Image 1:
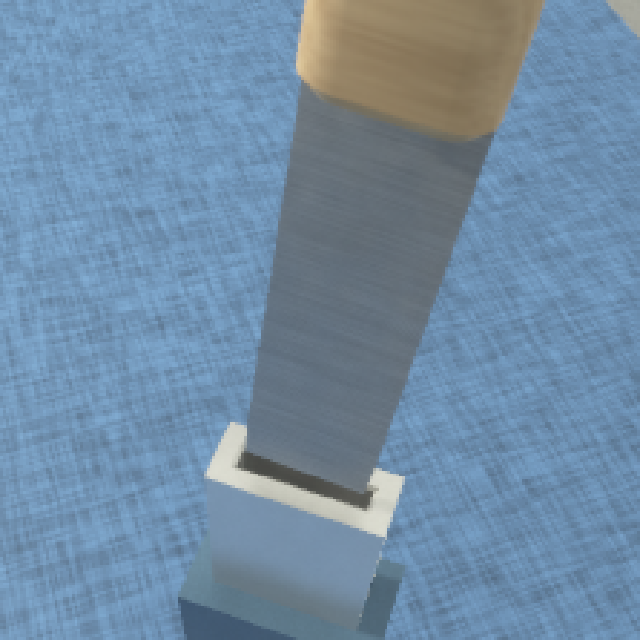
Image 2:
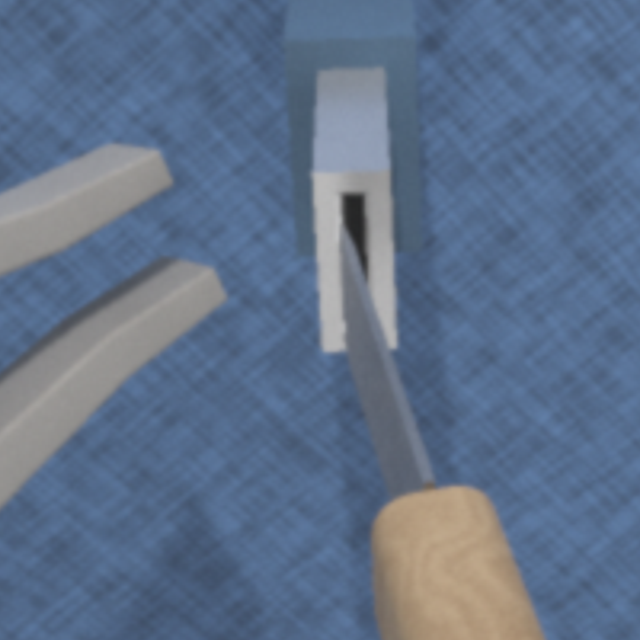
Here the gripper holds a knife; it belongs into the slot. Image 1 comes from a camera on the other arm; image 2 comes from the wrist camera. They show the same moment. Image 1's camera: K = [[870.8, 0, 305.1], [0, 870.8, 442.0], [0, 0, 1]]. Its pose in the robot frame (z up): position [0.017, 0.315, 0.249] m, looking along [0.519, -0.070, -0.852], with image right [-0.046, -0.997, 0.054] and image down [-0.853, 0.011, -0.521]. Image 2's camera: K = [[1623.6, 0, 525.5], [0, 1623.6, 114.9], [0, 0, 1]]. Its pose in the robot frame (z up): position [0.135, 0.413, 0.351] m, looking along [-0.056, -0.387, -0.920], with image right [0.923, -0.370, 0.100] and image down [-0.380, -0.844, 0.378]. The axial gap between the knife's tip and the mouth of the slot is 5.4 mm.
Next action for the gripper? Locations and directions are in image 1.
Swing the knife's back end 5° to the left and 8° nearer to the camera, pivoting on its leading end. Shift the knife 1.9 mm further from the camera. Then slide it straight in.
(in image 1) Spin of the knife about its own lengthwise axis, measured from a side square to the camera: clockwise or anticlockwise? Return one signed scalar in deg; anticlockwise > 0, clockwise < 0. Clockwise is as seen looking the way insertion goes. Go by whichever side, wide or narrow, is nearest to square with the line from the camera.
-7
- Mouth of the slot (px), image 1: [305, 477]
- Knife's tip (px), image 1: [304, 470]
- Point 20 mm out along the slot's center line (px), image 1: [312, 410]
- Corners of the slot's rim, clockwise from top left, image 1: [243, 446], [374, 489], [368, 508], [235, 464]
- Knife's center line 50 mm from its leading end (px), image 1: [370, 212]
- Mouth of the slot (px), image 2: [355, 263]
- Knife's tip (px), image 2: [343, 281]
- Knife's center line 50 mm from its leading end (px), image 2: [407, 479]
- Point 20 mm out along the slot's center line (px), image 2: [356, 326]
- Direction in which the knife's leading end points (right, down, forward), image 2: [-0.26, -0.41, 0.87]
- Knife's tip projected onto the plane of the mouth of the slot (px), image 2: [343, 265]
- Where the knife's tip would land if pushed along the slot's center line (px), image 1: [303, 487]
